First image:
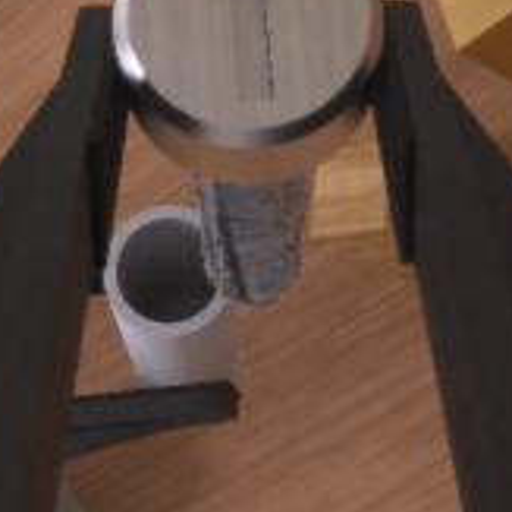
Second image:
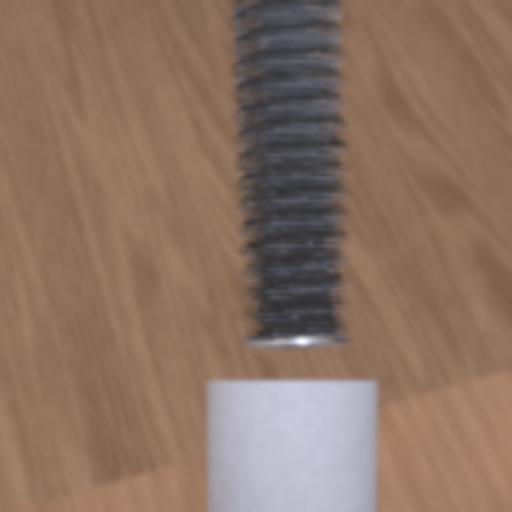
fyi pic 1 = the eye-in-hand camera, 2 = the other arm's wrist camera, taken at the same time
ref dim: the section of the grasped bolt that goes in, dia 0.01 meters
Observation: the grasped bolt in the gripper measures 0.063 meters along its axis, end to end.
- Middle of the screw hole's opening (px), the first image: [168, 270]
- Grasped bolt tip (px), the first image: [253, 261]
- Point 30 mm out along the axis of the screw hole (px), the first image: [151, 189]
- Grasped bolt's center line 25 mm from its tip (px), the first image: [251, 184]
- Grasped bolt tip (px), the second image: [297, 348]
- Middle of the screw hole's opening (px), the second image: [292, 380]
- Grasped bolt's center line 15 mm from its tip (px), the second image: [291, 164]
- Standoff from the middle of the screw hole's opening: 2.7 mm
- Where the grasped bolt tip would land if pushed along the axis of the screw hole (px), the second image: [297, 380]
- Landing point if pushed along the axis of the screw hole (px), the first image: [253, 268]
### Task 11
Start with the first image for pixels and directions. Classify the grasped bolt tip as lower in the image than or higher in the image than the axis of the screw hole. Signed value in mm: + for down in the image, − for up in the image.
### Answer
-0.2
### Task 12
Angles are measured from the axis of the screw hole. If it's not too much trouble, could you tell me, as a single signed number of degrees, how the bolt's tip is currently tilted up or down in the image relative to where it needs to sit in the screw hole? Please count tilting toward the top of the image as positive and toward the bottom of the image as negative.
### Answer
-2°
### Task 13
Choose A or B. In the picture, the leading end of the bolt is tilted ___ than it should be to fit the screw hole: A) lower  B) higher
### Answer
A
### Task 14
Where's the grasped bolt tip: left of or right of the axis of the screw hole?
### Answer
Right
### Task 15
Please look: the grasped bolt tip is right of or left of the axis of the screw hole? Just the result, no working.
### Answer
Right
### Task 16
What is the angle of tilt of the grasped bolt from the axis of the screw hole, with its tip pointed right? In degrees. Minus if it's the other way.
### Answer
0
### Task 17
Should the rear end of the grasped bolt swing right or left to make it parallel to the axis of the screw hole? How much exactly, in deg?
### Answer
0 deg
